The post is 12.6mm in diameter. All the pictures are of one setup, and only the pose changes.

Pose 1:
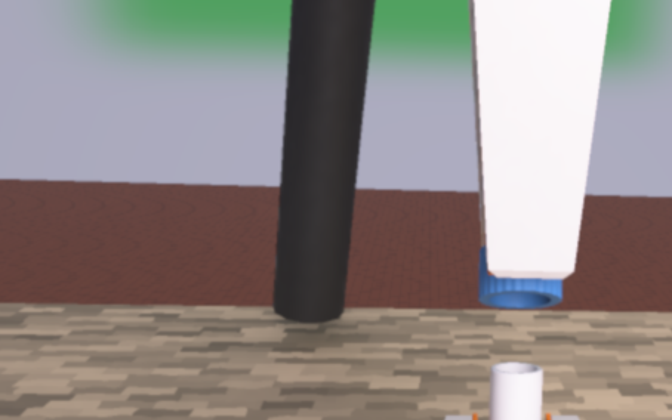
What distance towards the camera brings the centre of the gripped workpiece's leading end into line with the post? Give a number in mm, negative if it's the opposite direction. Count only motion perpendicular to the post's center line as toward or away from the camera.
-4
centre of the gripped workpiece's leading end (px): (520, 300)
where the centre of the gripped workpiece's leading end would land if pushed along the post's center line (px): (517, 371)

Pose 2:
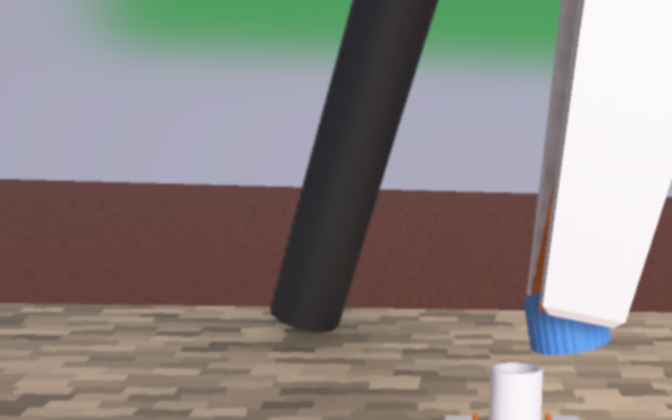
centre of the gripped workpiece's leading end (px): (570, 342)
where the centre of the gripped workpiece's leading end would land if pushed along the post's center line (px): (569, 369)

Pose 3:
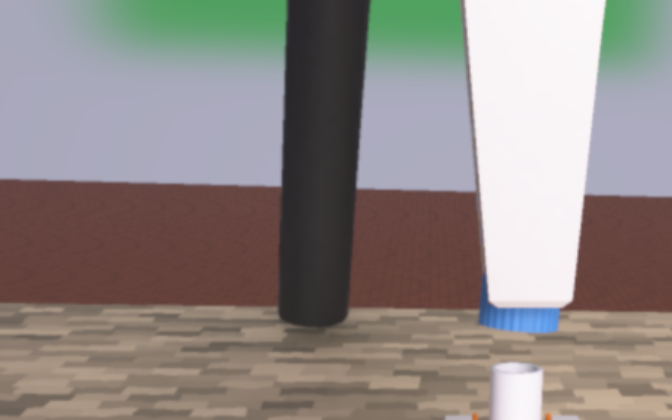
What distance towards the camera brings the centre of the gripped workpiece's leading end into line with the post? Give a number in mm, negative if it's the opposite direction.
+2
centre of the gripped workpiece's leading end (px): (517, 326)
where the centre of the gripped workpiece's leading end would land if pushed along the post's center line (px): (516, 365)
